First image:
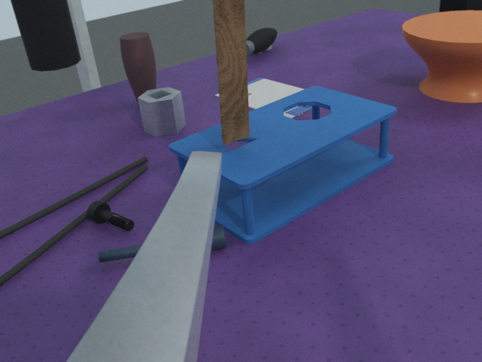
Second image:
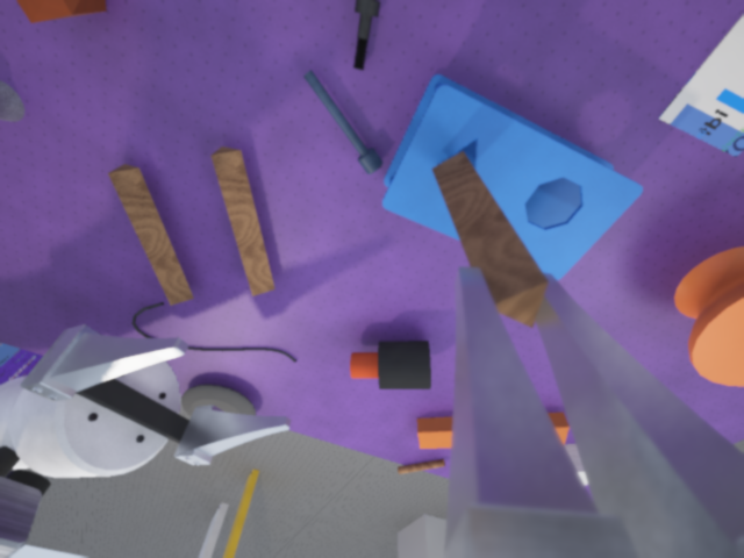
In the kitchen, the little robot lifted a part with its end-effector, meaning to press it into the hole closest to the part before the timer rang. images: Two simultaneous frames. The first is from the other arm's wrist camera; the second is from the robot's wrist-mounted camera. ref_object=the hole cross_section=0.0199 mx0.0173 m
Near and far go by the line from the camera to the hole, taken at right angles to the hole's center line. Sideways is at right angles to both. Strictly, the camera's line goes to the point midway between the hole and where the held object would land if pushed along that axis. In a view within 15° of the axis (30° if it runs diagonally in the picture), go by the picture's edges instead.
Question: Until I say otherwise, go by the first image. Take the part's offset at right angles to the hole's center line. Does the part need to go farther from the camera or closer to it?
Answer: Farther from the camera, by 6 mm.
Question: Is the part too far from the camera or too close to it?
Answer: Too close to the camera, by 6 mm.
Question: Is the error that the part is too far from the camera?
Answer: No
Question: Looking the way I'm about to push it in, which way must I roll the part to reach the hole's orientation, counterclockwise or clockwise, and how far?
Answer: Counterclockwise, 6°.
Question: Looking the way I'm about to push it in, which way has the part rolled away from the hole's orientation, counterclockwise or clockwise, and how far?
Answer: Clockwise, 6°.
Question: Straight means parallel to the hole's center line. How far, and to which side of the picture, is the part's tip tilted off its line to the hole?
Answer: 3° to the left
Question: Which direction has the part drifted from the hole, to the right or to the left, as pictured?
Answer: It has drifted to the left.
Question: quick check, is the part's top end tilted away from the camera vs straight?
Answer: yes
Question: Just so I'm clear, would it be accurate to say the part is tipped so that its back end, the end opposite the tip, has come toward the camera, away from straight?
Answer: No
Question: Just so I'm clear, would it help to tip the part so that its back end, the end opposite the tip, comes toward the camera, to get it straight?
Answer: Yes
